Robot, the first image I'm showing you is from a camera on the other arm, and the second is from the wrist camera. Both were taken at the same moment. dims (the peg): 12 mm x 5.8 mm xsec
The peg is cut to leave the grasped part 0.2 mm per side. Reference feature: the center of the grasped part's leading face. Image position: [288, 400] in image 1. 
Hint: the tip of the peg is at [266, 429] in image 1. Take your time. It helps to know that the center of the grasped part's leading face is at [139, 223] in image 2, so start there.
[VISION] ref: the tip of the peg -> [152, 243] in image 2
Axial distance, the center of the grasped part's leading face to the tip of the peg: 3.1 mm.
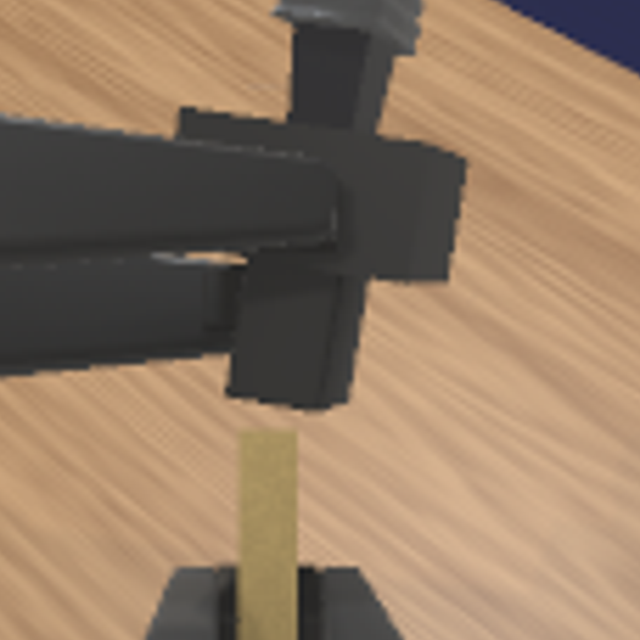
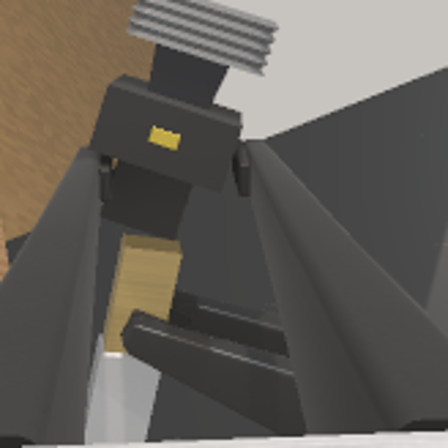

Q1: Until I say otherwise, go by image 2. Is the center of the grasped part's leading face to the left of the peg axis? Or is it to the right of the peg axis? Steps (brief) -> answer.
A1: Leading end at [139, 223], peg at [152, 243]
Gap along the axis ≈ 3.1 mm
Pushed straight on, it lands at [136, 236]
Its miss has a component of 17.0 px left
Scale that way ≈ 4.78 px/mm
Offset = 17.0 / 4.78 = 3.6 mm
Answer: left

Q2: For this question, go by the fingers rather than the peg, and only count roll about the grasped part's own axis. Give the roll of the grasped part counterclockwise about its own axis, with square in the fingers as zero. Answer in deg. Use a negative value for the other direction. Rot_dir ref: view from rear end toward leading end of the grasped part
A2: -6

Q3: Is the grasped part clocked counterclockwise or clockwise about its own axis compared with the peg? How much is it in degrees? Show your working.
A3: Across its leading end, its midline runs from [102, 211] to [175, 235]
Matched to the peg, that would run from [102, 213] to [175, 233]
So it's rolled about 15° clockwise
Answer: clockwise, 15 degrees

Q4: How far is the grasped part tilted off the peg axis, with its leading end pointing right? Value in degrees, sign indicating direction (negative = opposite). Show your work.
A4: Leading end at [139, 223]
30 mm back along its center line: [182, 87]
If it were straight, that would be at [166, 89]
The difference has a component of 15.4 px right
At about 4.92 px/mm, that's 15.4 / 4.92 = 3.1 mm
Its rear end leans asin(3.1 / 30) = 6° that way, so its leading end points left
Answer: -6

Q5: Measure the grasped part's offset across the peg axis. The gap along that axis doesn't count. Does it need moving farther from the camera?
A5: No.

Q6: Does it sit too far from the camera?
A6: Yes.

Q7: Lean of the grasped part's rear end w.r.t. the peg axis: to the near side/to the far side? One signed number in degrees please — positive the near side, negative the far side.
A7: -10

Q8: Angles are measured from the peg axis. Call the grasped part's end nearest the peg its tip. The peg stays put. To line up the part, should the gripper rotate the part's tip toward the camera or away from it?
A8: Rotate the tip 10° away from the camera.
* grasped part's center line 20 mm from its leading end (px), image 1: [319, 208]
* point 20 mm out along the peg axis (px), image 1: [266, 233]
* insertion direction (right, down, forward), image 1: [0.00, 1.00, -0.03]
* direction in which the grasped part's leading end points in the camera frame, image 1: [-0.16, 0.98, 0.11]
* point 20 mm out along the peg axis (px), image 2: [170, 155]
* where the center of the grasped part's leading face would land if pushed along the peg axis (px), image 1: [288, 429]
